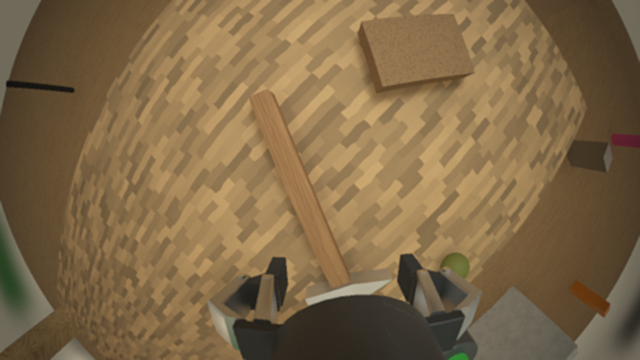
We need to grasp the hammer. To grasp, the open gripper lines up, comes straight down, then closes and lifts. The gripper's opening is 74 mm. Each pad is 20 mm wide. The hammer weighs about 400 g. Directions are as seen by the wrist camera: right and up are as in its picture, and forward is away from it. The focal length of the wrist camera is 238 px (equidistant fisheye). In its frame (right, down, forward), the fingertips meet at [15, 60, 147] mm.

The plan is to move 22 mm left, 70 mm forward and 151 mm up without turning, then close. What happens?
A finger hits the hammer on the way in.

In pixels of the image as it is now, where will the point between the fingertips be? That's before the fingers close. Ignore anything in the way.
[313, 85]

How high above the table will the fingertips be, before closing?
5 mm
